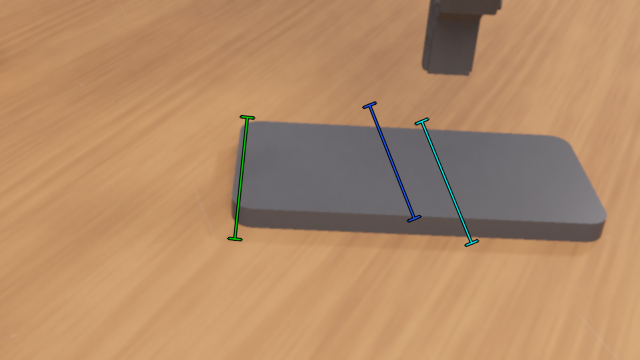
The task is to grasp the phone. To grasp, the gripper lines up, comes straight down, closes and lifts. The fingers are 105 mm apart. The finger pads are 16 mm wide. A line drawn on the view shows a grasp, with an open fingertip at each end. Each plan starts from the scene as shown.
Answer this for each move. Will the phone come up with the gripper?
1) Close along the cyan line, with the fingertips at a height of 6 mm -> Yes
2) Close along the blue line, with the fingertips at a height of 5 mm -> No
